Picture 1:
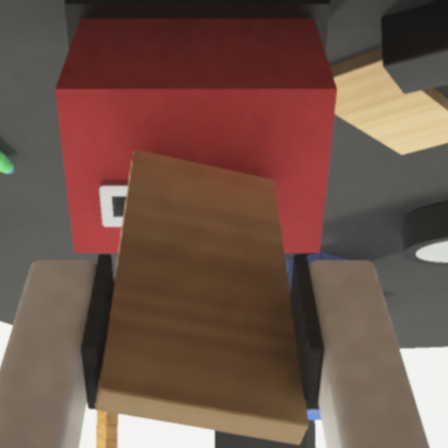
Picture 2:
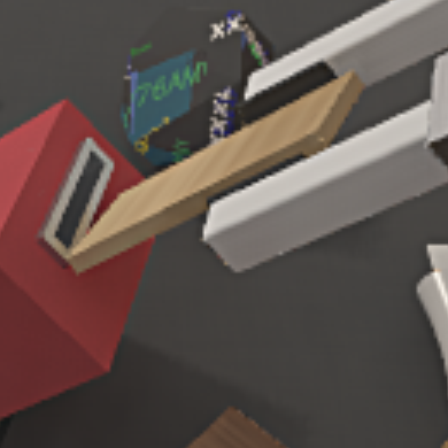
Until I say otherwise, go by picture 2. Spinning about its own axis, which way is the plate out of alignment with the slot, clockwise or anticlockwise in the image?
It's out clockwise.

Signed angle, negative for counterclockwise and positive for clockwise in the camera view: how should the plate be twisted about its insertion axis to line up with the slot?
-14°

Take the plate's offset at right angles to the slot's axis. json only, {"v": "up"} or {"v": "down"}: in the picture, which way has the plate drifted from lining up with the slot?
{"v": "down"}

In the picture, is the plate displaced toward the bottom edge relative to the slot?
Yes

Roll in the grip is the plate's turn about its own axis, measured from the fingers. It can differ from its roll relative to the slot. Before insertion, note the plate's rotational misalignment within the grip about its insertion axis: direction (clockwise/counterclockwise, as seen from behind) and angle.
Clockwise, 14°
